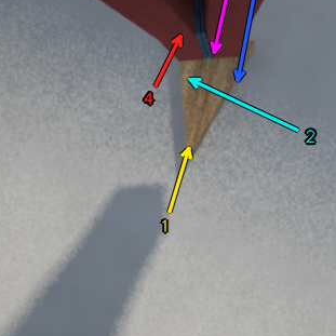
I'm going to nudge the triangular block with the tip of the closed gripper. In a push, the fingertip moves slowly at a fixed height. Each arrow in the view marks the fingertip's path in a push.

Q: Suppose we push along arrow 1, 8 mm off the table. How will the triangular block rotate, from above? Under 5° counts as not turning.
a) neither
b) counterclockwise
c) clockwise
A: a
